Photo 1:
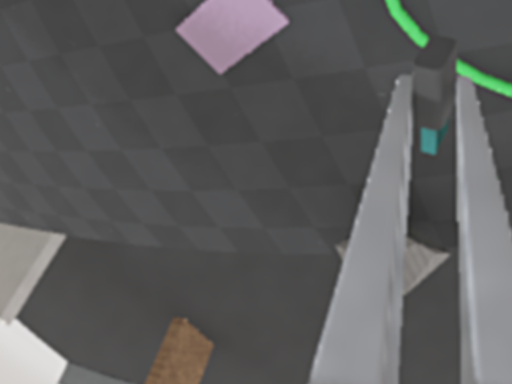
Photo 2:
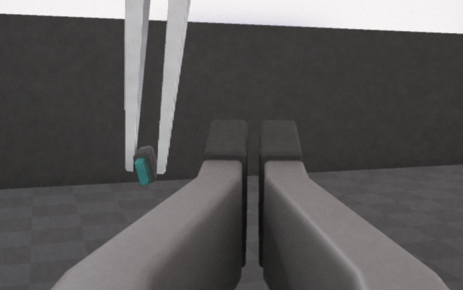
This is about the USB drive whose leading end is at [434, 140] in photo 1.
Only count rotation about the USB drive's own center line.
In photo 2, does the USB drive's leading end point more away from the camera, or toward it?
toward
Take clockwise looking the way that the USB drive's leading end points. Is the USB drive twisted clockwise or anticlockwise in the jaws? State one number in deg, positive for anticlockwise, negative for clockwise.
-18.8
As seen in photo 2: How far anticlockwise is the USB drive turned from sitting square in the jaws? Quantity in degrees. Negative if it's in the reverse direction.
18.8
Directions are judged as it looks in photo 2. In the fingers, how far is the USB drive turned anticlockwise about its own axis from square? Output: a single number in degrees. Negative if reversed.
18.8
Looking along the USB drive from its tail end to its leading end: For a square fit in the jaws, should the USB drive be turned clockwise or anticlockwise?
anticlockwise
